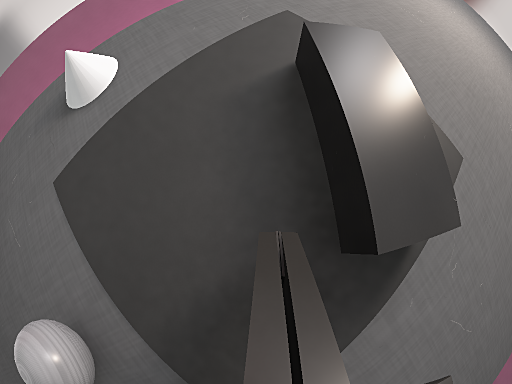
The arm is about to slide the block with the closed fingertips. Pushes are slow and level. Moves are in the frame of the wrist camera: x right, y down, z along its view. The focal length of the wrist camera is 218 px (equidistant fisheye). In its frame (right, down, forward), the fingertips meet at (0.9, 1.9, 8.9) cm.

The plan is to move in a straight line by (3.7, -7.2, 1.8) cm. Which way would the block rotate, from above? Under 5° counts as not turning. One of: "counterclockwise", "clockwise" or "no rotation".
clockwise

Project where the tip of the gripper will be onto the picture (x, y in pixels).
(338, 96)

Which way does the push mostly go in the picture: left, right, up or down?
up

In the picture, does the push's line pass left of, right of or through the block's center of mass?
Left of it
